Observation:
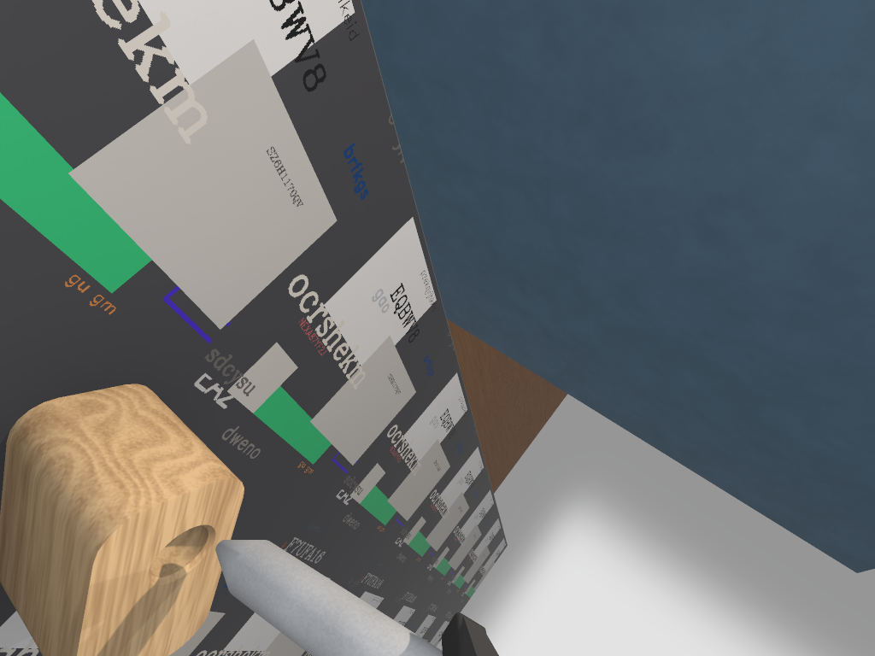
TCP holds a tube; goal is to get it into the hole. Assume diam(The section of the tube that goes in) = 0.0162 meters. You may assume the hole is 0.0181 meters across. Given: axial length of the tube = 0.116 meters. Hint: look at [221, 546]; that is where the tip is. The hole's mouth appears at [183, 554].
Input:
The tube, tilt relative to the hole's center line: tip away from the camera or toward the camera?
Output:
away
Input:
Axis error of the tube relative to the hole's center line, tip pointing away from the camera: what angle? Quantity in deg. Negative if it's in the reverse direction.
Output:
16
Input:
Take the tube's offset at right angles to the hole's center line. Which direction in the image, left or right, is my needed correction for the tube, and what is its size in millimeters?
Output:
Left, 8.8 mm
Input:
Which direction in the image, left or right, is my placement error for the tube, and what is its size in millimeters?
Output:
Right, 8.8 mm
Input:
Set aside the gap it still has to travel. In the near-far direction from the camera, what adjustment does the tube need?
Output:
Move it farther from the camera.
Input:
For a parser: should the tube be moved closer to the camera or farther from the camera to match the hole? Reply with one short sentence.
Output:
It should be moved farther from the camera.
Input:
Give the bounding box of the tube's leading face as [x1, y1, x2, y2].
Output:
[215, 539, 227, 553]
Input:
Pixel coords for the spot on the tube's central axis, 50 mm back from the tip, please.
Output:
[343, 631]
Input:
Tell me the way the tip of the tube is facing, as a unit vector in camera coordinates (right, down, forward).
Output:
[-0.82, -0.20, 0.54]
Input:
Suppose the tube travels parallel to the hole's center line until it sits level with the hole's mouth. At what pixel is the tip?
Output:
[206, 529]
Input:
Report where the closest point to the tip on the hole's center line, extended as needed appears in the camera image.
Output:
[198, 572]
